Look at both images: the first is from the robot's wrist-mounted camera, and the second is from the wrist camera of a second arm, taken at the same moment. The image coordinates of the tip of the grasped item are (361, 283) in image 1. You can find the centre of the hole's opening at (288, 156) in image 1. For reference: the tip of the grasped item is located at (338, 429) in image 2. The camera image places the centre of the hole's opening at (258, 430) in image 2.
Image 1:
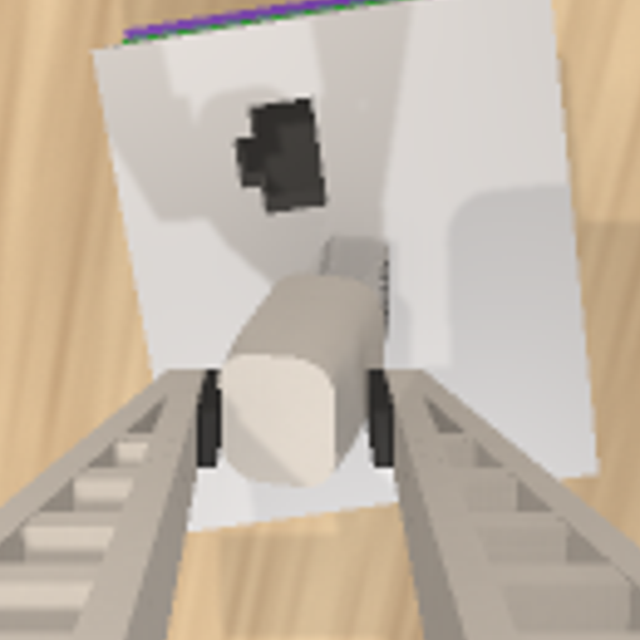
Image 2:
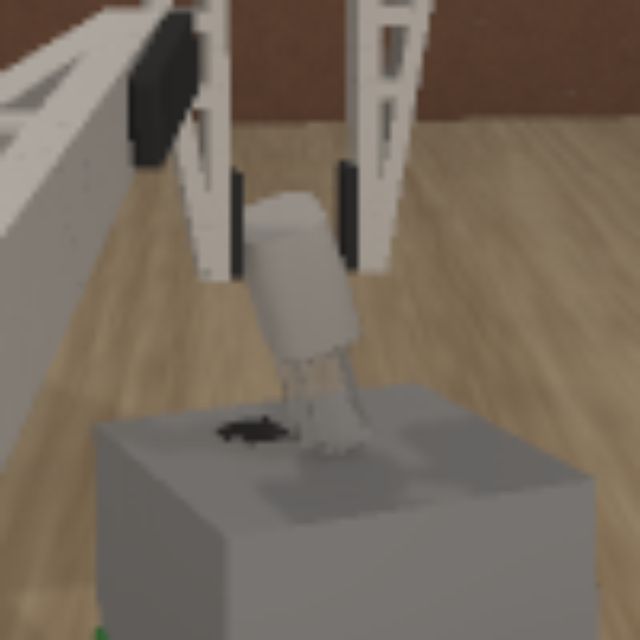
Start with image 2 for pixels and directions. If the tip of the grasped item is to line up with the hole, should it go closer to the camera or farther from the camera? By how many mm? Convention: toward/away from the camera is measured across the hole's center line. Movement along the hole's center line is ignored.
farther, 12.0 mm
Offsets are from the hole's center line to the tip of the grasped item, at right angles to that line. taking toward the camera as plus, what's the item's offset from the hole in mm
+12.0 mm
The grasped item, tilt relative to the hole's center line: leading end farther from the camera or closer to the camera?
farther
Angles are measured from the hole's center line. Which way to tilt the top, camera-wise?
Away from the camera.
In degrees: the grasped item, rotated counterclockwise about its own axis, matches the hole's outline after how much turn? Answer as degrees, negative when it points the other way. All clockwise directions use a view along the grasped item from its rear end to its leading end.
9
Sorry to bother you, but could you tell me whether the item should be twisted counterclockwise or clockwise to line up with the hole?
Counterclockwise
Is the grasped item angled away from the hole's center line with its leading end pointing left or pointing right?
right
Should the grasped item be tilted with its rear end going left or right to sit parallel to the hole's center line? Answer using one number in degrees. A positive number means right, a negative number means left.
13
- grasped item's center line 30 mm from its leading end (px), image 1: (286, 406)
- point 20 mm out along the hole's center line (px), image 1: (287, 178)
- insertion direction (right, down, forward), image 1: [0.00, -0.26, 0.97]
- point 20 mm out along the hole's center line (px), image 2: (256, 291)
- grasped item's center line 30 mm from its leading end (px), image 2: (284, 237)
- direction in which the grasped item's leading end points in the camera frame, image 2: [0.21, 0.92, 0.34]
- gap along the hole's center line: 3.0 mm
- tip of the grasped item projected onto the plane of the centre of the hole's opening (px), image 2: (338, 451)
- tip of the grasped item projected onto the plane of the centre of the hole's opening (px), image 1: (360, 278)
